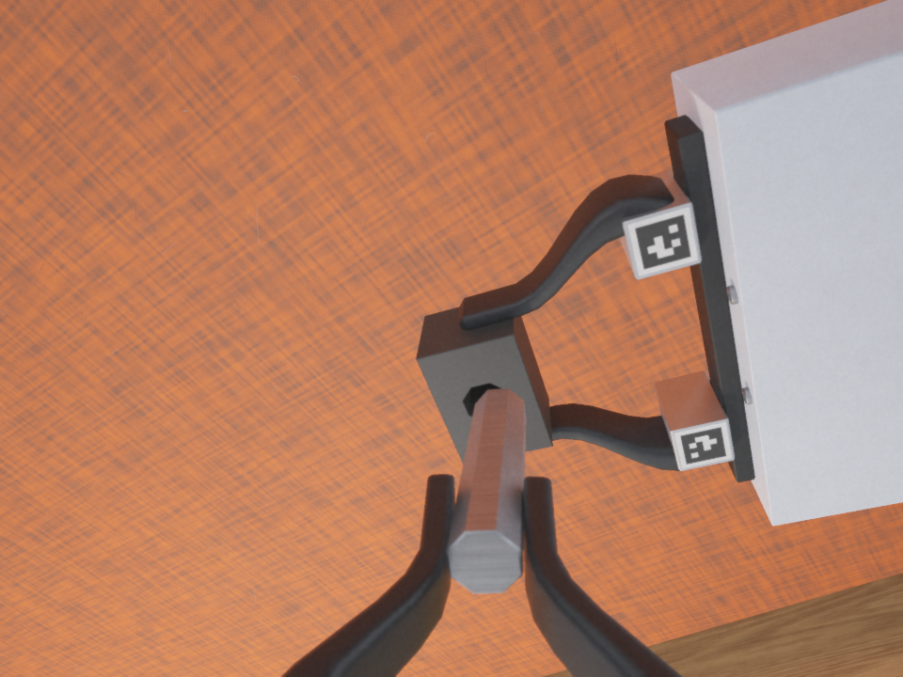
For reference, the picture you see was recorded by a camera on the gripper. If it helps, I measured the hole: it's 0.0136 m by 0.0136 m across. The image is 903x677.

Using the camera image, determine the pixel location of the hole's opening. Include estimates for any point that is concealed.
[487, 403]

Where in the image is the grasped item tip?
[500, 411]

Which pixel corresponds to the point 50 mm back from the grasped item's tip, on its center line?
[488, 524]

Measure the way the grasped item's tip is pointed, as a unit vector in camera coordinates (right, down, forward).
[0.11, -0.31, 0.94]

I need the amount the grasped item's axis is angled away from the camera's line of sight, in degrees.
25 degrees

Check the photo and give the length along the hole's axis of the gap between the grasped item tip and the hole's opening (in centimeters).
2.2 cm

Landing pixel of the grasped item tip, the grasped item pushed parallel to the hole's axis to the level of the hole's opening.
[501, 361]

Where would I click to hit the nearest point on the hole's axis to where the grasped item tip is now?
[485, 454]

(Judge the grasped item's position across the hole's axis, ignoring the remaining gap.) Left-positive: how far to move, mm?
4 mm

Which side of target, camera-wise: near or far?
Near.

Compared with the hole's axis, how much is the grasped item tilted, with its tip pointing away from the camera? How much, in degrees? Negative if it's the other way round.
14

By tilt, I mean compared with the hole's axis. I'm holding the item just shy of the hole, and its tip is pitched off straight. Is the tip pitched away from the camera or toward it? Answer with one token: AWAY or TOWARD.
AWAY

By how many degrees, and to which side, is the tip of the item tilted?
2° to the right

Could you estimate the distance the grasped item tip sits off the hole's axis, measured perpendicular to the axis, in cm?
1.6 cm
